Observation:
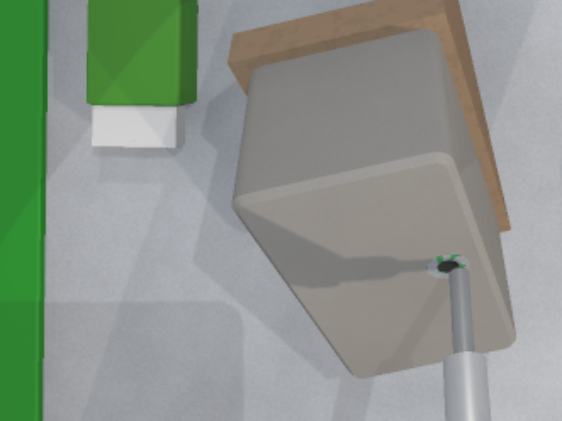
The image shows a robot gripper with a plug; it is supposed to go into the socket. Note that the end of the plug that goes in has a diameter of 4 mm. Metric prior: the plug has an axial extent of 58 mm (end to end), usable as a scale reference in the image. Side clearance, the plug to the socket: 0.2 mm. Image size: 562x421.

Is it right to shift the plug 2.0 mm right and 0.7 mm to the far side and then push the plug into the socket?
No. That move goes the wrong way. Tilt the plug's back end 2° right and 4° to the near side, pivoting on its tip. Move the plug 2.0 mm left and 0.7 mm to the far side. Then push it straight in.
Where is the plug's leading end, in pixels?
[458, 270]
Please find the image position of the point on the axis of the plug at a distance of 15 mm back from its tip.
[463, 344]
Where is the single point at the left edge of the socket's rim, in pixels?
[437, 267]
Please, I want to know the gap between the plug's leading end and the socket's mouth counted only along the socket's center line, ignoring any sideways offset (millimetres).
1.6 mm
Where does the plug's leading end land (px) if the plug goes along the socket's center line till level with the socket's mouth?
[458, 263]
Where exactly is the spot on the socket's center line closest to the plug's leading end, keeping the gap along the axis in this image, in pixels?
[448, 273]
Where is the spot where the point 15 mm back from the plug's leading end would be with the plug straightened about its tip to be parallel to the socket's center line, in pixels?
[466, 342]
